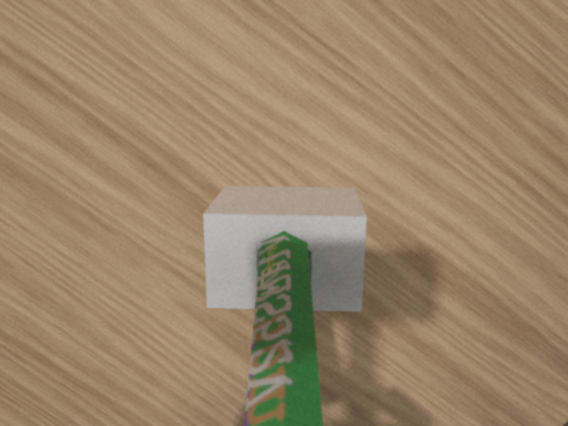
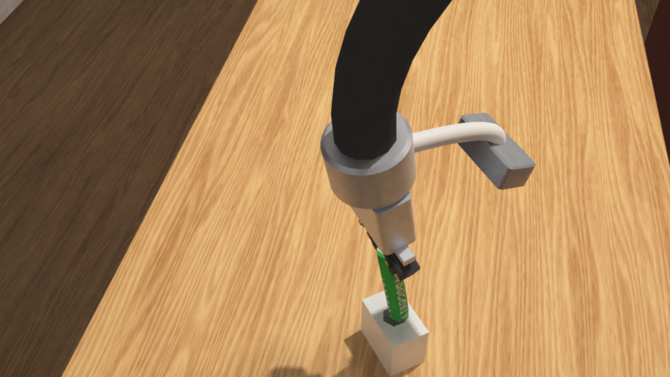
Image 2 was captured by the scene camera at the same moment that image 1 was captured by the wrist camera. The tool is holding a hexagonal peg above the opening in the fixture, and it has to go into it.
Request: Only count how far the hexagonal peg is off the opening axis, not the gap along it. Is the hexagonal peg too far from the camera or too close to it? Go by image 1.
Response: Too close to the camera, by 5 mm.
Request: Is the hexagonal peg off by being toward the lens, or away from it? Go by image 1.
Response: Toward the lens, 5 mm.
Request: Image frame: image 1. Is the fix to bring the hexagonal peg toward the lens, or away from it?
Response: Away from the lens, 5 mm.
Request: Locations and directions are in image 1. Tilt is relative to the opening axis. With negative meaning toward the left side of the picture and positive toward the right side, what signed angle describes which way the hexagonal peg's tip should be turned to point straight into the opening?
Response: +4.1°
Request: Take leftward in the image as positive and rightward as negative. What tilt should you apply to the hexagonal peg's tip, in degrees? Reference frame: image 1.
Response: -4.1°
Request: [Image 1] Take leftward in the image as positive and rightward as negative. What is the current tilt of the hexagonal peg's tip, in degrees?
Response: 4.1°
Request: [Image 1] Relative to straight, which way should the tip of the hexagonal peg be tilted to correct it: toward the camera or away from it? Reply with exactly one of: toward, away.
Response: away
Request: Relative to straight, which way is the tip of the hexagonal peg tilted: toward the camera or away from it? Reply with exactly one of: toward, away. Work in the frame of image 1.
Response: toward
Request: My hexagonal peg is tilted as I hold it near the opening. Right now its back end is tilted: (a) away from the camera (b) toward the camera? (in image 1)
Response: a
